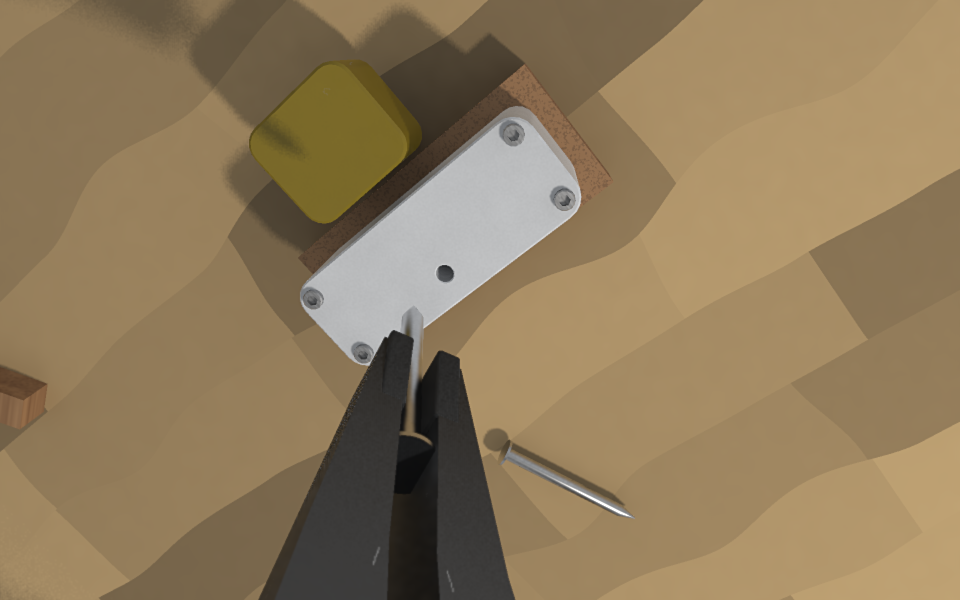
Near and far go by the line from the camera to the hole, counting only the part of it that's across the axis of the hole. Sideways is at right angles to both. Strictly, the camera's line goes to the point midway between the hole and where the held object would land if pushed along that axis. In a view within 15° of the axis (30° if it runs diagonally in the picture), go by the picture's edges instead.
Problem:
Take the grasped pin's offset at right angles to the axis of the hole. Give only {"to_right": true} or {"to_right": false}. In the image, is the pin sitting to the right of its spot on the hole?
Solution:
{"to_right": false}
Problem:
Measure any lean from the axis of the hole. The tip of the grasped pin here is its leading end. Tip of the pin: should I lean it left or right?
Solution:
Right.
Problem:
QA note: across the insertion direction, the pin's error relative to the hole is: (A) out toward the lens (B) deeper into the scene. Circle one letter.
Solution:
A
